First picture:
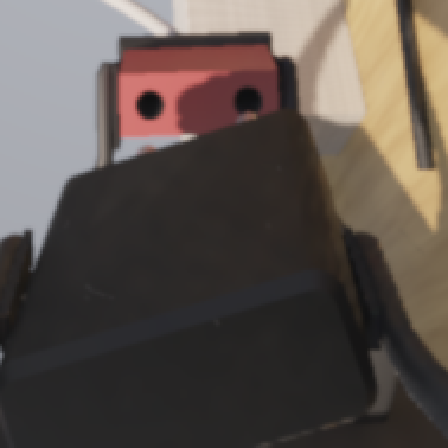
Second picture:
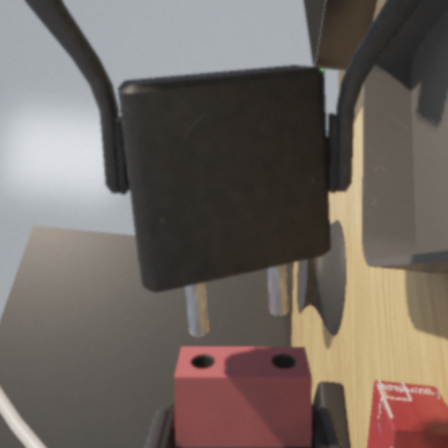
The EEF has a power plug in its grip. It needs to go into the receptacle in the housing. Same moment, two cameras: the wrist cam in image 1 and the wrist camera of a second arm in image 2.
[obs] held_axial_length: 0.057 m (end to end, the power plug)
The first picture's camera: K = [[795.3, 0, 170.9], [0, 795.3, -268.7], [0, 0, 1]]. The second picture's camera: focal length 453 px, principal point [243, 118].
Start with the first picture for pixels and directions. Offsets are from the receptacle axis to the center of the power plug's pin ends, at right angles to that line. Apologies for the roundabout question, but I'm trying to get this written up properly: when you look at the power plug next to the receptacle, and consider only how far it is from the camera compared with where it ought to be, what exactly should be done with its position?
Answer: Move it closer to the camera

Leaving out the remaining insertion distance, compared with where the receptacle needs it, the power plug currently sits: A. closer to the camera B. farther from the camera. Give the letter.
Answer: B

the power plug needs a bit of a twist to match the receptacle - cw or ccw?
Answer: cw

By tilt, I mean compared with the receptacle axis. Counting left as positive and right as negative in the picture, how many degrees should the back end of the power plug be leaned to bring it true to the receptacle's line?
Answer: -4.2°

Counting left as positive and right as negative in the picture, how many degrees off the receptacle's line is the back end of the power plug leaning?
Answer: 4.2°

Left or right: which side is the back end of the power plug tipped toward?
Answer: Left

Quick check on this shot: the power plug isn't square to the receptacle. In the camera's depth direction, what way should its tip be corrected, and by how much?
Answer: Away from the camera, 5.0°

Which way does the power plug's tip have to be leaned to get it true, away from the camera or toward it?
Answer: Away

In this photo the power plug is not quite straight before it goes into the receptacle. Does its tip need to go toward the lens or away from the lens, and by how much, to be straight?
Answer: Away from the lens, 5.0°

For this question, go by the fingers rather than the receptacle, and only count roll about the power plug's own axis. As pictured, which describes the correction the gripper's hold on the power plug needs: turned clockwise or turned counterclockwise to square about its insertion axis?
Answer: It needs to be turned clockwise.

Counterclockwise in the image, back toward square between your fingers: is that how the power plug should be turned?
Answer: No

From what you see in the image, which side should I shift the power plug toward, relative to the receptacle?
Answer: The right

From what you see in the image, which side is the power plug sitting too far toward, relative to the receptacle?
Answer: The left
